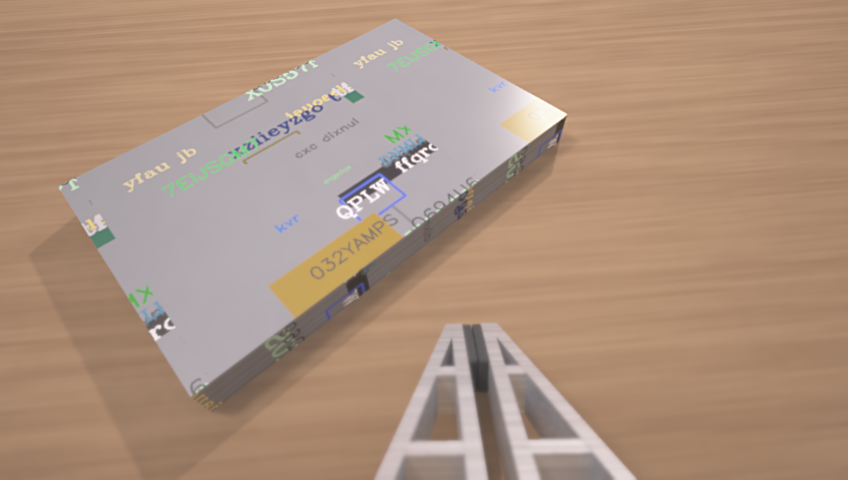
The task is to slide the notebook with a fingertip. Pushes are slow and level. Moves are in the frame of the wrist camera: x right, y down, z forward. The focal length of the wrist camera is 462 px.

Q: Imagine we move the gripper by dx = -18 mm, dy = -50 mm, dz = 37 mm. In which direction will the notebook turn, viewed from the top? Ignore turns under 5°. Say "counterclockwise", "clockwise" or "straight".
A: counterclockwise
